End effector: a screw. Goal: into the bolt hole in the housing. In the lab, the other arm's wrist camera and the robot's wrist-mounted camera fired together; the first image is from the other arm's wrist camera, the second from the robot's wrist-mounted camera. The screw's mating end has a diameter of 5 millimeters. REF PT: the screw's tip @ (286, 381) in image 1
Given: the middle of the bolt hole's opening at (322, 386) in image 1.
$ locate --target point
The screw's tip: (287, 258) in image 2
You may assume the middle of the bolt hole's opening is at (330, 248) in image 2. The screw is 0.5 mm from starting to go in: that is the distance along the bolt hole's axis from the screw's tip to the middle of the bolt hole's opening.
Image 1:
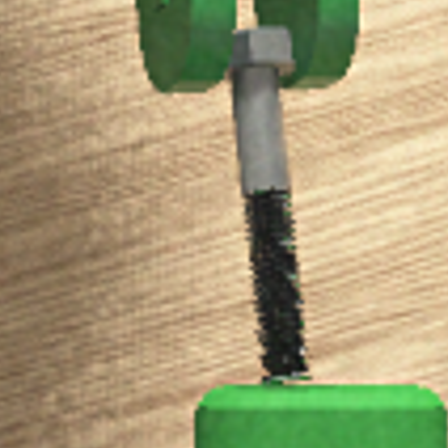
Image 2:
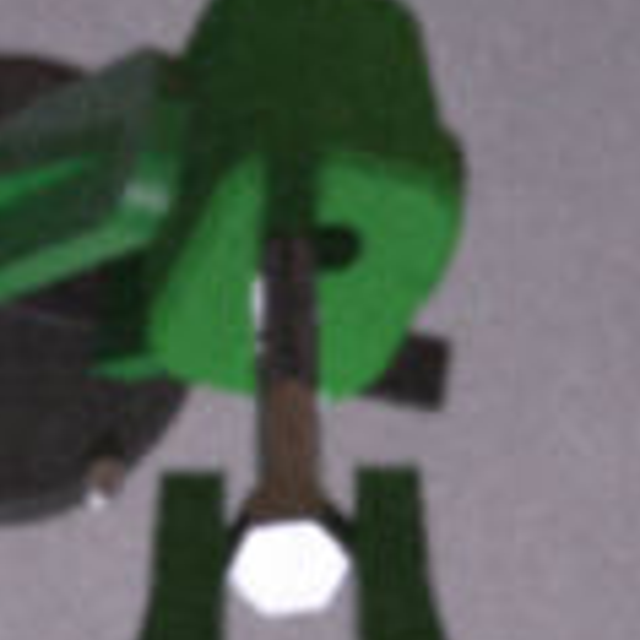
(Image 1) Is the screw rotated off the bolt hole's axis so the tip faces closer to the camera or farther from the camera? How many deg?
closer, 4 degrees
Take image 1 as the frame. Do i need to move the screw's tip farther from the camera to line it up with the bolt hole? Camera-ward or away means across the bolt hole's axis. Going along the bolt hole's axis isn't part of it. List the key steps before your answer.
Image 1: tip at (286, 381), bolt hole at (322, 386)
Image 2: tip at (287, 258), bolt hole at (330, 248)
Let g be the gap along the axis, d the offset away from image 1's camera, and s the offset to the right in image 1
s ≈ -3.2 mm
In image 1 it looks 0.4 mm out along the axis: 1.0 g + 0.03 d = 0.4
In image 2 it looks 0.2 mm out along the axis: 0.7 g - 0.61 d + 0.36 s = 0.2
Solving: g = 0.5 mm, d = -1.7 mm
Answer: yes
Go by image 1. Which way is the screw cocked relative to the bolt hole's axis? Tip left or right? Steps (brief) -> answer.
Tip at (286, 381)
30 mm back along its center line: (251, 53)
If it were straight, that would be at (289, 47)
The difference has a component of 37.7 px left
At about 10.3 px/mm, that's 37.7 / 10.3 = 3.7 mm
Its back end leans asin(3.7 / 30) = 7° that way, so its tip points right
Answer: right
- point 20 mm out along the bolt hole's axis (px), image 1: (322, 160)
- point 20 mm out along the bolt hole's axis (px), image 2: (360, 450)
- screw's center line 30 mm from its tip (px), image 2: (288, 549)
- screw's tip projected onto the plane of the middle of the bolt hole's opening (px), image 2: (286, 254)
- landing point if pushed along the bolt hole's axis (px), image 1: (286, 387)
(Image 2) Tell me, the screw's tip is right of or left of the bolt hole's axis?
left
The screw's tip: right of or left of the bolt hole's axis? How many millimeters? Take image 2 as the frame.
left, 3.6 mm
